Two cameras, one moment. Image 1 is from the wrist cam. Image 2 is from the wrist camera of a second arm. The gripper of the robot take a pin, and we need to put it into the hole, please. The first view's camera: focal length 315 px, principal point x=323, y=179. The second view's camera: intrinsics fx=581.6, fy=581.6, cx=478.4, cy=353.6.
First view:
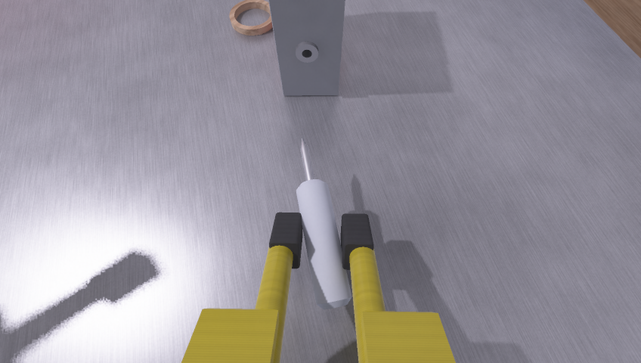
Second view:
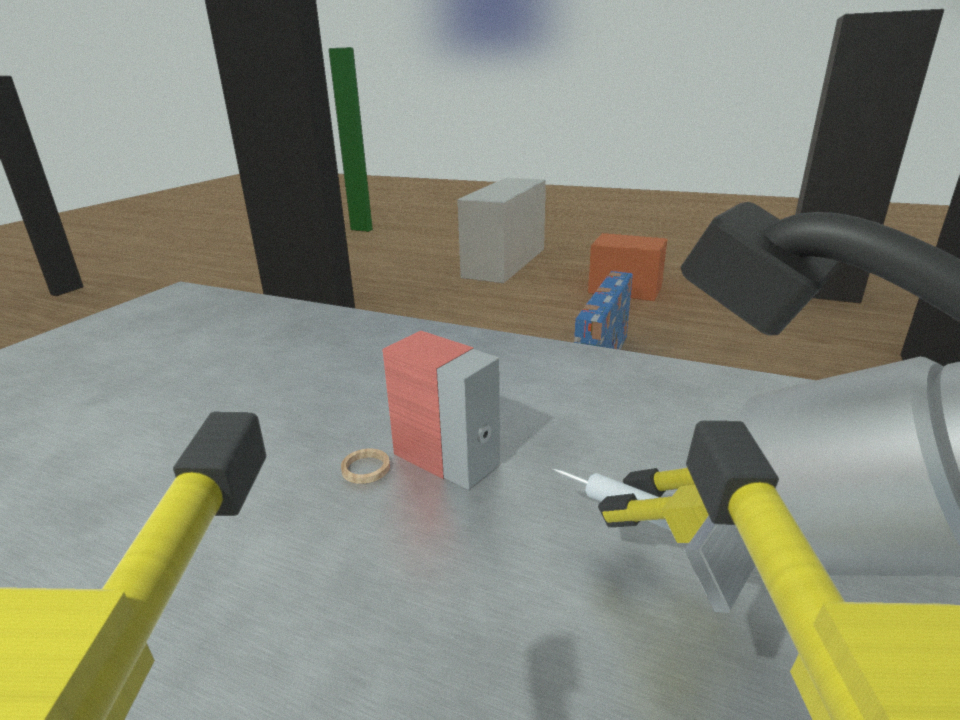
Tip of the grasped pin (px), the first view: x=302, y=138
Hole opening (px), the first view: x=307, y=53
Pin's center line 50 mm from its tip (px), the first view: x=327, y=267
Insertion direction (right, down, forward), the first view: [-0.02, -0.90, 0.44]
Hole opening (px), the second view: x=485, y=434
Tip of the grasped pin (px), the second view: x=552, y=468
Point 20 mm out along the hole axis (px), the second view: x=515, y=447
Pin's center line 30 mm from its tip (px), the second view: x=610, y=491
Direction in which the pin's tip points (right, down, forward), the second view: [-0.88, -0.30, 0.38]
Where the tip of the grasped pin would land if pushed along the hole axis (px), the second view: x=483, y=439
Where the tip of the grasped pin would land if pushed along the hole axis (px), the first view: x=303, y=57
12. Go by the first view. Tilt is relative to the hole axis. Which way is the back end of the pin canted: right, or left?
It's canted right.
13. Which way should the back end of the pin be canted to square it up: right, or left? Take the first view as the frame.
It should be canted left.
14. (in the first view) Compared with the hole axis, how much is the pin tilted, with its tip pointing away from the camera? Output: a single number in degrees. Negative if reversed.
-7
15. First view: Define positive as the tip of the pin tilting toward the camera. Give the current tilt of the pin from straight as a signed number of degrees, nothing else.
7
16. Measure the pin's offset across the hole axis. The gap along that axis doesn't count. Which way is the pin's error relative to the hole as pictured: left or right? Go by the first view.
Left
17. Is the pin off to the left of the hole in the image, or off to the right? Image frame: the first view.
It's off to the left.
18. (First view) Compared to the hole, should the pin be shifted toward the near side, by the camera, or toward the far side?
Toward the near side, 2.1 mm.
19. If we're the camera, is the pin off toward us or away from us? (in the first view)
away from us
